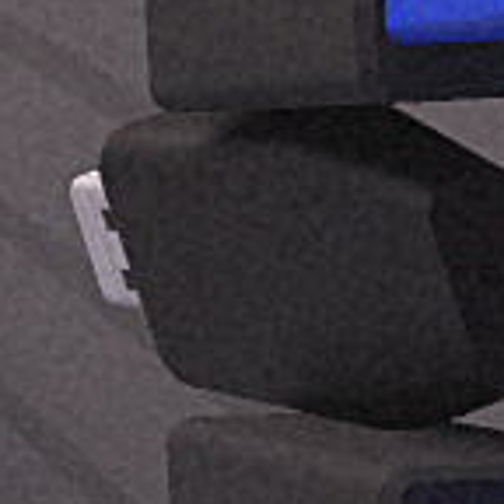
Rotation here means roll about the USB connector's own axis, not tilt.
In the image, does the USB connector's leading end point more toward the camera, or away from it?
Away

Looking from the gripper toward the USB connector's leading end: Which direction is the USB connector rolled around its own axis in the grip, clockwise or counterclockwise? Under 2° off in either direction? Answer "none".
Counterclockwise

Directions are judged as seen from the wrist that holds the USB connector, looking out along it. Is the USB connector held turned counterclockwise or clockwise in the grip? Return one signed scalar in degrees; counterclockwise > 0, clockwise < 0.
16
